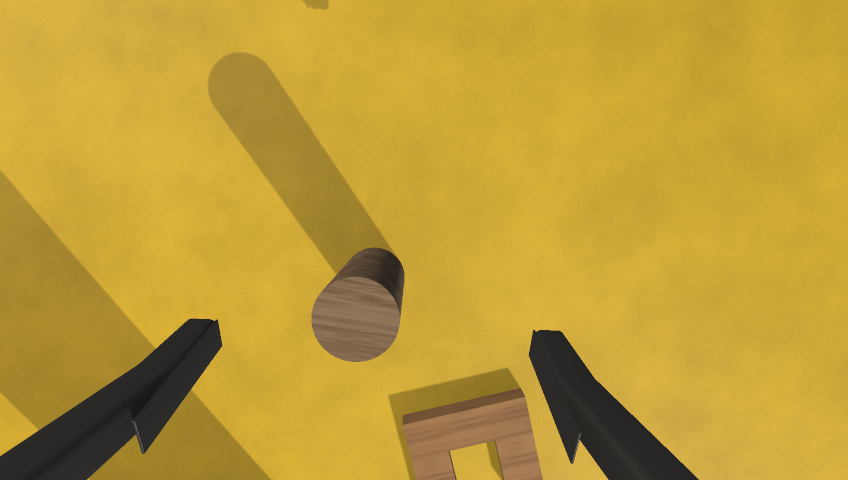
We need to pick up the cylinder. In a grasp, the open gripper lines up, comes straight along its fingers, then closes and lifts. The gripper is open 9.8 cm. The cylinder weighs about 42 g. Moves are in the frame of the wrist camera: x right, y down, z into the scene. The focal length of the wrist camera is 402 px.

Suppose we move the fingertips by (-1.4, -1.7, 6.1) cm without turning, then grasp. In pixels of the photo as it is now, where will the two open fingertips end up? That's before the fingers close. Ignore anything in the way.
(257, 266) and (467, 274)

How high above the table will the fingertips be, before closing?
4.2 cm

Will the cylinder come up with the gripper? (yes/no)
yes

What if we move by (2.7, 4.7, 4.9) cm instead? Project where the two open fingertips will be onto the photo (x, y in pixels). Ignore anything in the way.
(338, 413) and (561, 419)

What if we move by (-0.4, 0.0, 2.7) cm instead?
(246, 316) and (502, 324)

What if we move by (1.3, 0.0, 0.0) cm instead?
(261, 332) and (570, 342)
